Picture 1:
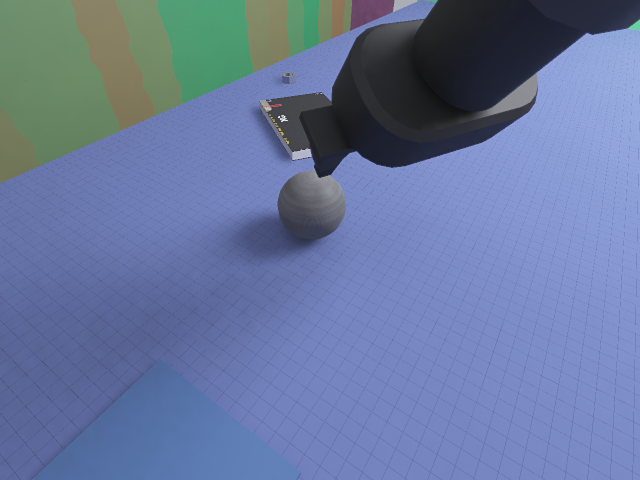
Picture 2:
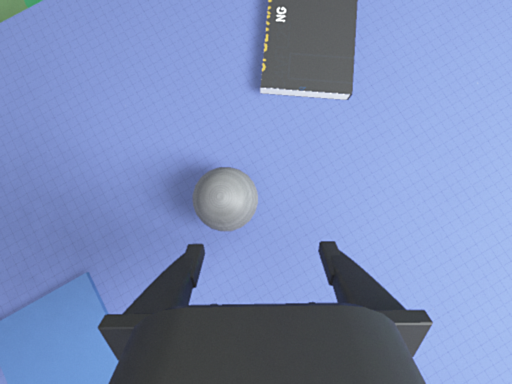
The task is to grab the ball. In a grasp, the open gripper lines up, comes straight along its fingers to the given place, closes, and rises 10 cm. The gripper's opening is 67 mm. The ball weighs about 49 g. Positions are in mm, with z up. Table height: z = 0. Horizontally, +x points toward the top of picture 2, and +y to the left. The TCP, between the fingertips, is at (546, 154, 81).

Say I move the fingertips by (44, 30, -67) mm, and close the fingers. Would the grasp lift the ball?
Yes

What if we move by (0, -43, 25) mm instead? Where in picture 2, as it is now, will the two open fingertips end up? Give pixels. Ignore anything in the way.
(281, 256) and (421, 253)

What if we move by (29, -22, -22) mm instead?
(244, 201) and (341, 199)
